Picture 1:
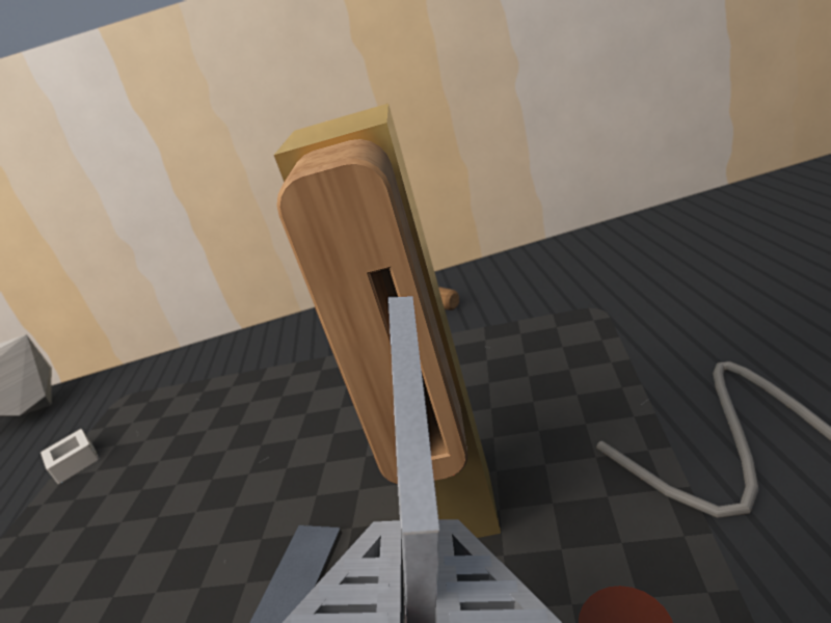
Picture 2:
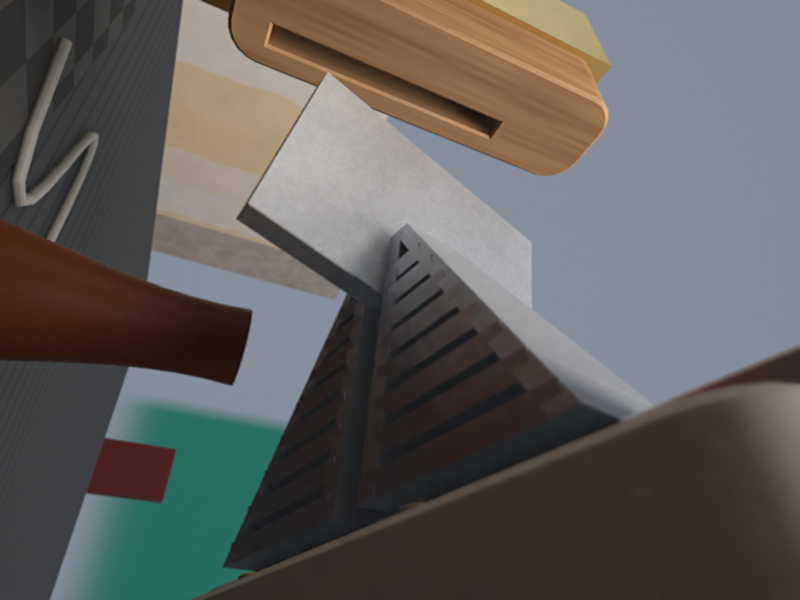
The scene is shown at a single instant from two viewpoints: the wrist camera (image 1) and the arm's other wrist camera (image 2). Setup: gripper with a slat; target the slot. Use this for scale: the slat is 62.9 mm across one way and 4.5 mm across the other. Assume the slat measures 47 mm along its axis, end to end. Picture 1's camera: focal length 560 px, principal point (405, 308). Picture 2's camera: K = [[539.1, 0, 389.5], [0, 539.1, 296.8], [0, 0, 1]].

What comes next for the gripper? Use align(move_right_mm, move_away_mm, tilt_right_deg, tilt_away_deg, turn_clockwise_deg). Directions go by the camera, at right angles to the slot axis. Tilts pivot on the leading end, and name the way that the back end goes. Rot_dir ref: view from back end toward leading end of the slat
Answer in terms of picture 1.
align(2.2, 10.5, -2, -11, -14)
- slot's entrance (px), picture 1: (412, 372)
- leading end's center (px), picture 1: (404, 407)
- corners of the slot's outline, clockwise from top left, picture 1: (369, 274), (389, 269), (447, 454), (431, 458)
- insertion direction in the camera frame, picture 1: [-0.01, -0.47, 0.88]
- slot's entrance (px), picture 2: (390, 86)
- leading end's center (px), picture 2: (432, 170)
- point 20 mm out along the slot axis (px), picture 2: (390, 131)
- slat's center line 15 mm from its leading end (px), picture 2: (423, 208)
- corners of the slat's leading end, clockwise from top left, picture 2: (328, 71), (531, 241), (517, 251), (316, 86)
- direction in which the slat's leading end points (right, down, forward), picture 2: [0.18, -0.71, 0.68]
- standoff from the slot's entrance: 28.4 mm
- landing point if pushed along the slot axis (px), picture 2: (426, 102)
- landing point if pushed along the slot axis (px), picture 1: (403, 340)

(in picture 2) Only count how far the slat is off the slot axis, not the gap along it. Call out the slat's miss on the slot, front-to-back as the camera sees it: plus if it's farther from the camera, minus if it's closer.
+5.4 mm

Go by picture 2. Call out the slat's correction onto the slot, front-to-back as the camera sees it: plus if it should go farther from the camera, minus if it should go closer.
-5.4 mm
